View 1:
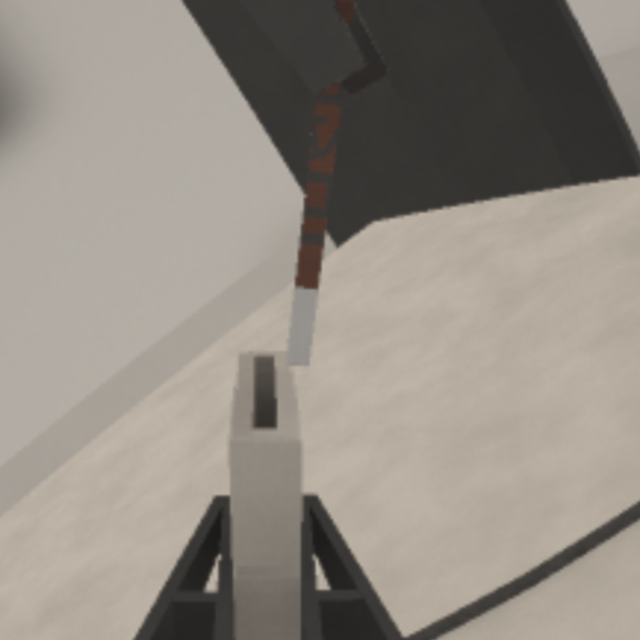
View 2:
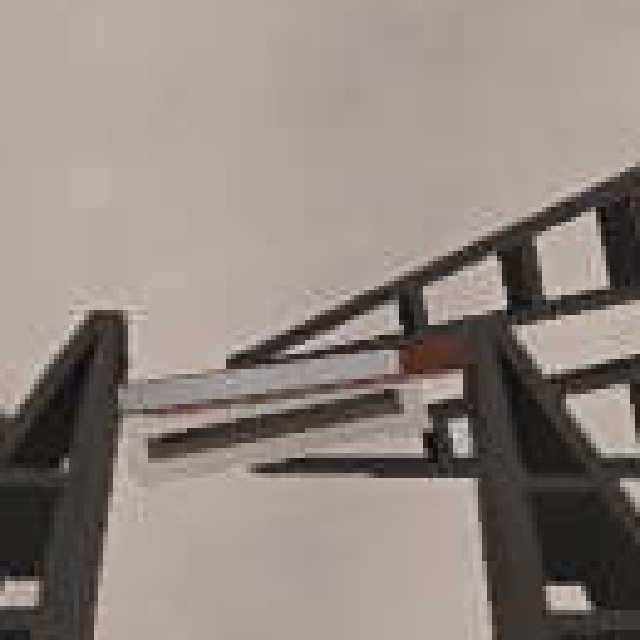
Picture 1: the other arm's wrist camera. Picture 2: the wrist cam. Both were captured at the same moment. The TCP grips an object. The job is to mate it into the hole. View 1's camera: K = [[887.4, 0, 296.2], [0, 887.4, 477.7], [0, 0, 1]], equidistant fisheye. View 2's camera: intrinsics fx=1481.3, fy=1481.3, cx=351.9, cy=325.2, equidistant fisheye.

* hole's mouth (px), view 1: (264, 387)
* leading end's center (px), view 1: (299, 332)
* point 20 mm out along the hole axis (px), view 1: (263, 201)
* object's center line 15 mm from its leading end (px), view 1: (316, 185)
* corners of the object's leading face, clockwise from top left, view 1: (292, 304), (310, 306), (309, 367), (285, 365)
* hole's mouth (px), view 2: (274, 425)
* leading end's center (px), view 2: (303, 386)
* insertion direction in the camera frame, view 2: [-0.04, -0.04, 1.00]
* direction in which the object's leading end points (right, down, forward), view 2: [-0.01, 0.06, 1.00]
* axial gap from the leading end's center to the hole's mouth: 7.1 mm
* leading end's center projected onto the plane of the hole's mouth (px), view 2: (302, 380)
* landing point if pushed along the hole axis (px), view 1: (299, 398)

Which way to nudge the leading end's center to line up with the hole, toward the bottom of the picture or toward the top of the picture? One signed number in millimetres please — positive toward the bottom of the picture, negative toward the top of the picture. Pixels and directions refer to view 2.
+4.2

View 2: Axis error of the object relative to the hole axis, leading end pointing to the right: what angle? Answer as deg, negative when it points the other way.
+1

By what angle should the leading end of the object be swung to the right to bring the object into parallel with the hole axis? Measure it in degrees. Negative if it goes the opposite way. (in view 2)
-1

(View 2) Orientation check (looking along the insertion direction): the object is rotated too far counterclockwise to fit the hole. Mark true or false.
False

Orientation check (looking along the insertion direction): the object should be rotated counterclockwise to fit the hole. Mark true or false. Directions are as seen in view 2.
True

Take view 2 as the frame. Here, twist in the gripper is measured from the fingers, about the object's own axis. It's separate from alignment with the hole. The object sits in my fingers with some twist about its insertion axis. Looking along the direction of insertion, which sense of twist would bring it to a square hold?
Clockwise

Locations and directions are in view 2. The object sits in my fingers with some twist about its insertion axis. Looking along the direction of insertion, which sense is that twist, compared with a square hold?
Counterclockwise

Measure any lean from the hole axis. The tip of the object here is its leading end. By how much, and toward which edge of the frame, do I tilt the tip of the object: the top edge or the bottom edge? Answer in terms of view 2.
6° toward the top edge

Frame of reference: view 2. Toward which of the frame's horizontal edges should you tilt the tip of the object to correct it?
Toward the top edge

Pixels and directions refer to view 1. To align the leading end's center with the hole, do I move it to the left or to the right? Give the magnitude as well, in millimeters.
3.6 mm left
